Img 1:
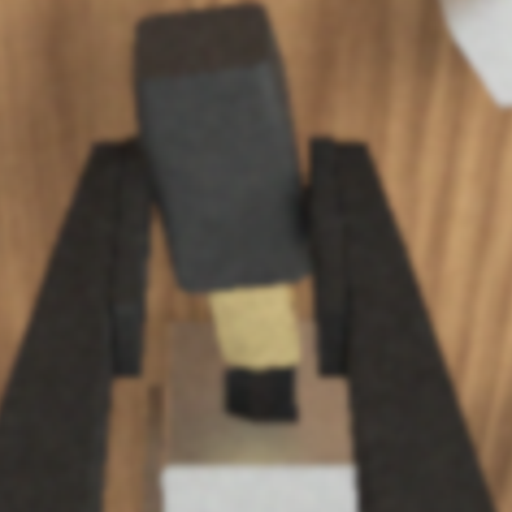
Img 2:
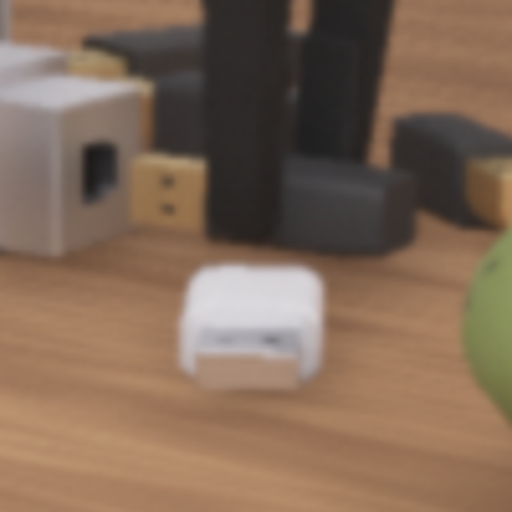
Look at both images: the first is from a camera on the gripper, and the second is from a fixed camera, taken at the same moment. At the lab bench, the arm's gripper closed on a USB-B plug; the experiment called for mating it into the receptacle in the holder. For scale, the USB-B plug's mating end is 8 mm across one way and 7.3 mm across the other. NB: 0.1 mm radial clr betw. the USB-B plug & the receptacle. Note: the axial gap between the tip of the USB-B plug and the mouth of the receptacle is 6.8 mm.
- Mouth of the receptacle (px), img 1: [260, 391]
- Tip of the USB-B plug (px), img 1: [261, 338]
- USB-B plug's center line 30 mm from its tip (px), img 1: [213, 105]
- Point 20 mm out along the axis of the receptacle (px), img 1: [263, 252]
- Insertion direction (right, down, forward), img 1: [0.00, 0.74, 0.68]
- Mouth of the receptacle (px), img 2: [99, 171]
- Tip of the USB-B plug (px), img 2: [141, 185]
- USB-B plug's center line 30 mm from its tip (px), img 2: [350, 210]
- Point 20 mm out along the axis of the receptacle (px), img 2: [224, 189]
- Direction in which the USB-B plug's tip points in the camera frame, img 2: [-0.89, -0.06, 0.46]
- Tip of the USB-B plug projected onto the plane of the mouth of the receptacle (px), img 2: [99, 179]
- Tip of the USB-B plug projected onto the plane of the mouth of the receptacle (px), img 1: [260, 382]
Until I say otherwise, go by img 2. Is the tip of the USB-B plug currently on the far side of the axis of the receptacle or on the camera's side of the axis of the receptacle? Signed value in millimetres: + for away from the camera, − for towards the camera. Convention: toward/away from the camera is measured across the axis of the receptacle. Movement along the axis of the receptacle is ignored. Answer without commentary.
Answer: 0
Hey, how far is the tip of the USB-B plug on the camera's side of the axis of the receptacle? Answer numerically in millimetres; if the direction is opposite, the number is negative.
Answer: 0
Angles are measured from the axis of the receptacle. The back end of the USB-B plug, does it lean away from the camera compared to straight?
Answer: Yes
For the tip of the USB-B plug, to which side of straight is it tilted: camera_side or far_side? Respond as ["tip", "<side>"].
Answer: ["tip", "camera_side"]
